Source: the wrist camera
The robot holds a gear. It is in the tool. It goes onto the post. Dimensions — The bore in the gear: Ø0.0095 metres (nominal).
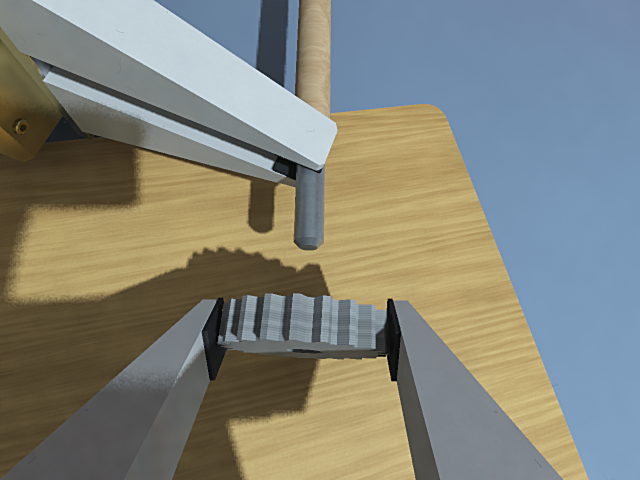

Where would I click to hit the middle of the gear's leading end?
(306, 313)
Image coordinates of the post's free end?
(308, 247)
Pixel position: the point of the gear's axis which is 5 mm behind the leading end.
(305, 332)
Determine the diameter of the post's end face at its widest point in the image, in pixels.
18 px
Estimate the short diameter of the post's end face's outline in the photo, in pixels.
6 px
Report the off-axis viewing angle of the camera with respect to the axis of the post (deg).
72.1°
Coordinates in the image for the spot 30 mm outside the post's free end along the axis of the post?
(305, 358)
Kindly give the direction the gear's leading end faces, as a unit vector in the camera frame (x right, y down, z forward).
[0.05, -0.92, 0.39]
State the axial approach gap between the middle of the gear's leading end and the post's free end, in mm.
18.5 mm
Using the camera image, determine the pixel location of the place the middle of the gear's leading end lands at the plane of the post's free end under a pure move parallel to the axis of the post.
(308, 247)
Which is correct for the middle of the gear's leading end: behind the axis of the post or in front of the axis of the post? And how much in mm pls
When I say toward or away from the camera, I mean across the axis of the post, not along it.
In front, 0.1 mm
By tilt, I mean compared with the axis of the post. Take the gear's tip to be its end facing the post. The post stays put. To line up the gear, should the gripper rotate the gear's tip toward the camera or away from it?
Rotate the tip 2.6° toward the camera.
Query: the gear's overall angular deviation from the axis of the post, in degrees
3.8°
